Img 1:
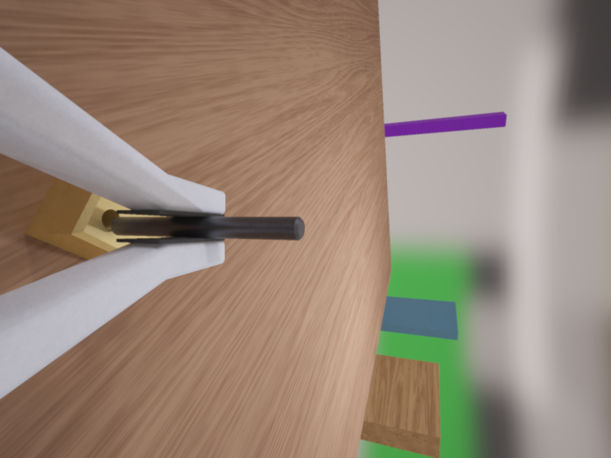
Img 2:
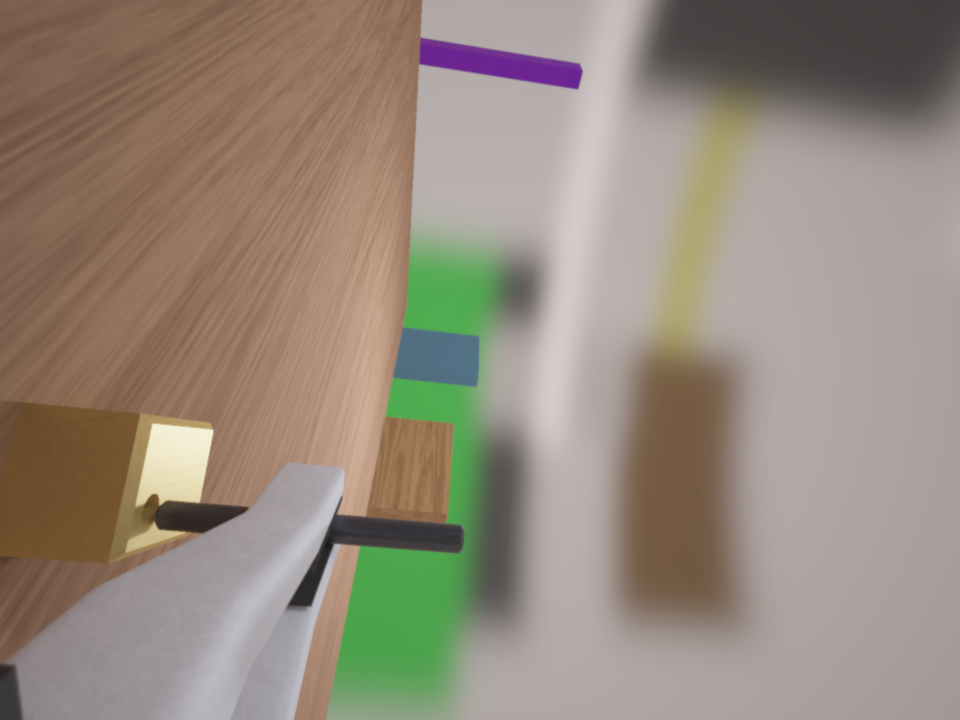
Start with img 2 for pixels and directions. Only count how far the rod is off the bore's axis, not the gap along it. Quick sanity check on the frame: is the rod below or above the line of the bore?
Below
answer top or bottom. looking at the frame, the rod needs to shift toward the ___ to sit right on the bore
top
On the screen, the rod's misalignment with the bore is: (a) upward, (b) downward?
(b) downward
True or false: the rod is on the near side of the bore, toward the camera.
False
